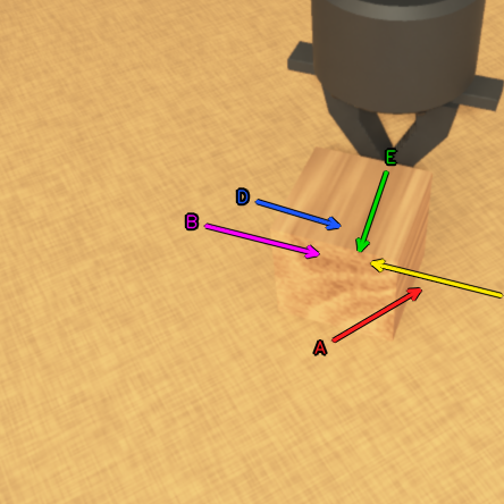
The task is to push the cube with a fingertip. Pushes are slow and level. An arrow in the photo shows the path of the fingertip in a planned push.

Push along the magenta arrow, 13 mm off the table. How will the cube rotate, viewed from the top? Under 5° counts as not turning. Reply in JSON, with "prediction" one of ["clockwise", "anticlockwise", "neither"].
{"prediction": "neither"}

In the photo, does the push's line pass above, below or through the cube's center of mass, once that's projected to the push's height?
Through it

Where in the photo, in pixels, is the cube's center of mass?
[353, 243]

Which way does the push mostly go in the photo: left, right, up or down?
right

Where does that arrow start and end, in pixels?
From [206, 226] to [316, 253]
